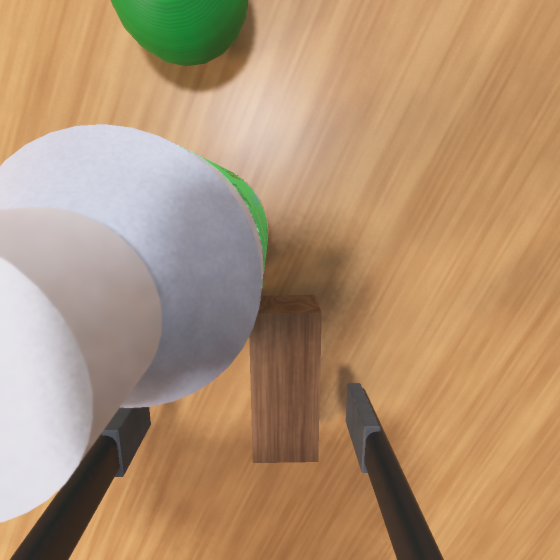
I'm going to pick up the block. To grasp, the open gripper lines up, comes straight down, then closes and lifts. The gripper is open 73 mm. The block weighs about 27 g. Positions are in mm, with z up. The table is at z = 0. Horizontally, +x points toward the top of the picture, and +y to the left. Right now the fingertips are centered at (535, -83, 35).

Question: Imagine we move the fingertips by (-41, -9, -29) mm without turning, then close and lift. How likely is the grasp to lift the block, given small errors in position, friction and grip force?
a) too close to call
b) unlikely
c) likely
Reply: a

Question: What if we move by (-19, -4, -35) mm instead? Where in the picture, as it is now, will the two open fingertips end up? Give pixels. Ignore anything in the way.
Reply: (185, 398) and (337, 396)
